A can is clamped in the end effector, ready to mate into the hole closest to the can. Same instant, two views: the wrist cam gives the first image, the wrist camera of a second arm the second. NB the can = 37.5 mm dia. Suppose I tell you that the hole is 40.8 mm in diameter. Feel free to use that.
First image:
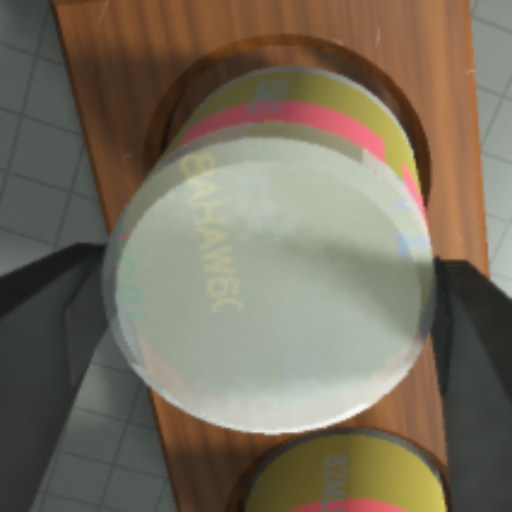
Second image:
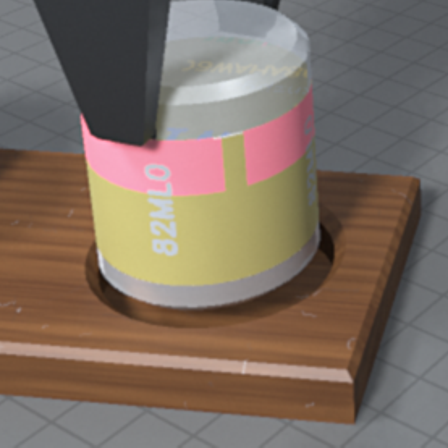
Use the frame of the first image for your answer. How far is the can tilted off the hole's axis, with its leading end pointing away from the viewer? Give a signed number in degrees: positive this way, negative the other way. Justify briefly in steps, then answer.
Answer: If it were straight, the can would be seen about 20° from end-on
It's seen about 20° from end-on
Its tail end leans 20 - 20 = 0°
So: 0

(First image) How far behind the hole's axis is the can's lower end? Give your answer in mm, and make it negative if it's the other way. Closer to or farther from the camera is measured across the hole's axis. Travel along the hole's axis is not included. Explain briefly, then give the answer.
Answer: The first image: leading end at x=297, y=181, hole at x=289, y=177
The second image: leading end at x=211, y=251, hole at x=217, y=249
Let g be the gap along the axis, d the offset away from the first image's camera, and s the offset to the right in the first image
s ≈ 1.3 mm
In the first image it looks 0.3 mm out along the axis: 0.34 g + 0.94 d - 0.01 s = 0.3
In the second image it looks -0.3 mm out along the axis: 0.84 g + 0.35 d - 0.42 s = -0.3
Solving: g = 0.2 mm, d = 0.3 mm
So: 0.3
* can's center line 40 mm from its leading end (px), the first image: x=271, y=300
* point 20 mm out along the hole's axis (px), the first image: x=277, y=226
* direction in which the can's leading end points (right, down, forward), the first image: [-0.08, -0.35, 0.93]
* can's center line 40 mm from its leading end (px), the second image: x=193, y=44
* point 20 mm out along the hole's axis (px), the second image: x=209, y=149
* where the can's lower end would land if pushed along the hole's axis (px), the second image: x=211, y=252
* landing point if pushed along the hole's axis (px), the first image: x=297, y=180
